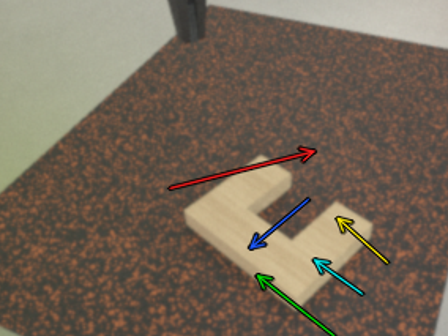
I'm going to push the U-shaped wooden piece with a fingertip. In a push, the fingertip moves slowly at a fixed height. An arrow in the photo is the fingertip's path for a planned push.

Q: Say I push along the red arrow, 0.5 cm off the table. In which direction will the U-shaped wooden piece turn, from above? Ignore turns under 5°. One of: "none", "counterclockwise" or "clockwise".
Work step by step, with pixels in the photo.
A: The push goes from (170, 188) to (313, 151).
In the photo, it goes mostly right.
The center of mass is at (271, 228).
The push's line passes above the center of mass.
Pushing right, above the center of mass, turns it clockwise.
Answer: clockwise
